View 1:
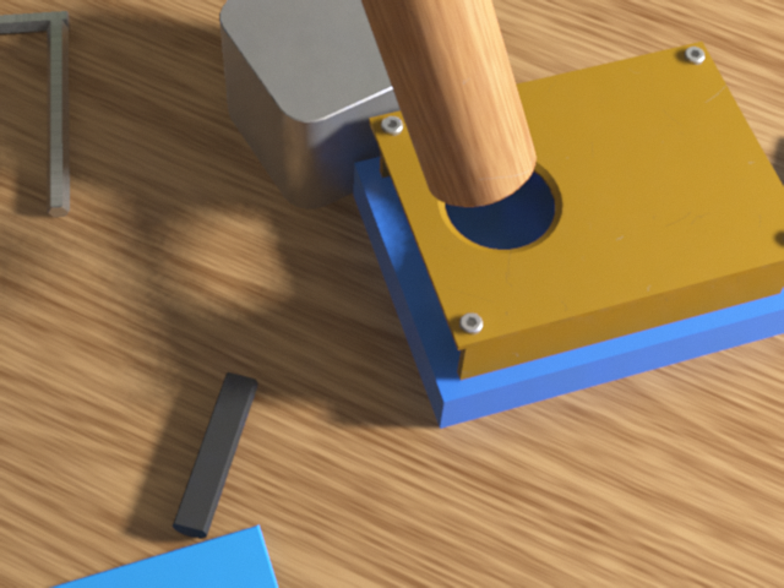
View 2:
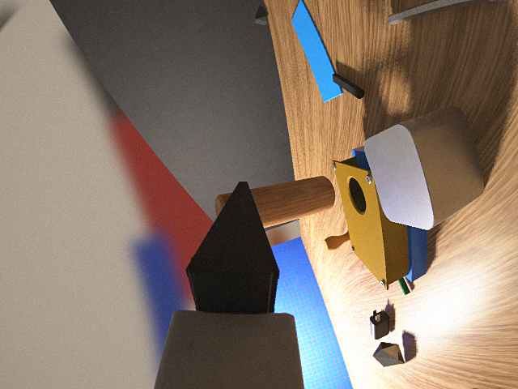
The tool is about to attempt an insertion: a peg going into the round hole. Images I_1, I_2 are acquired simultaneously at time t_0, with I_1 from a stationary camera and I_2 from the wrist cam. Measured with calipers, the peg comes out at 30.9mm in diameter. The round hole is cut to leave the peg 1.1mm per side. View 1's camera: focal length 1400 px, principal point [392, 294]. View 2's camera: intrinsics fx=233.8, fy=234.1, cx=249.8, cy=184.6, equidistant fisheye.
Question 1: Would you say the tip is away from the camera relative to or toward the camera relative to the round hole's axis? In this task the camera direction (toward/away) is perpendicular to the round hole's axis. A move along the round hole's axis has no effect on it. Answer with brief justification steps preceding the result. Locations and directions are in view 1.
View 1: tip at [482, 174], round hole at [500, 200]
View 2: tip at [325, 192], round hole at [356, 195]
Let g be the gap along the axis, d the offset away from view 1's camera, and s the offset to the right in view 1
s ≈ -6.2 mm
In view 1 it looks 6.2 mm out along the axis: 0.58 g + 0.82 d + 0.01 s = 6.2
In view 2 it looks 24.9 mm out along the axis: 0.93 g - 0.22 d + 0.28 s = 24.9
Solving: g = 26.1 mm, d = -10.8 mm
=> toward

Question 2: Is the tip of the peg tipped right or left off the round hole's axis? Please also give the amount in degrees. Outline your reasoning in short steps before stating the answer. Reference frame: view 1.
Tip at [482, 174]
50 mm back along its center line: [433, 23]
If it were straight, that would be at [502, 55]
The difference has a component of 74.3 px left
At about 4.01 px/mm, that's 74.3 / 4.01 = 18.5 mm
Its back end leans asin(18.5 / 50) = 22° that way, so its tip points right
=> right, 22°

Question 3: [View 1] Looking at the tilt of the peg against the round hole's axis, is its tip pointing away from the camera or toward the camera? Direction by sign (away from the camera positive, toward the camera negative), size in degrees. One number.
-13

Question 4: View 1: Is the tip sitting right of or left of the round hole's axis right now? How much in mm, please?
left, 6.2 mm
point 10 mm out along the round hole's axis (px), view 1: [503, 181]
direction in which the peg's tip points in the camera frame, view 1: [0.29, 0.71, 0.64]
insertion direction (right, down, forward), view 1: [-0.04, 0.51, 0.86]
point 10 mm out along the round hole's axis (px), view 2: [346, 199]
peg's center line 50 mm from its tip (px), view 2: [276, 204]
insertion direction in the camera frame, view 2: [0.94, -0.33, -0.05]
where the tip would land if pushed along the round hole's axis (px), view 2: [350, 183]
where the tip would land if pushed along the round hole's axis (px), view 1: [474, 226]

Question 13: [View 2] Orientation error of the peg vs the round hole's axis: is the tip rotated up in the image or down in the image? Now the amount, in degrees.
down, 5°

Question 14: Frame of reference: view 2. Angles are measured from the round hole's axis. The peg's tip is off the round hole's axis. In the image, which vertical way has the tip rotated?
Down
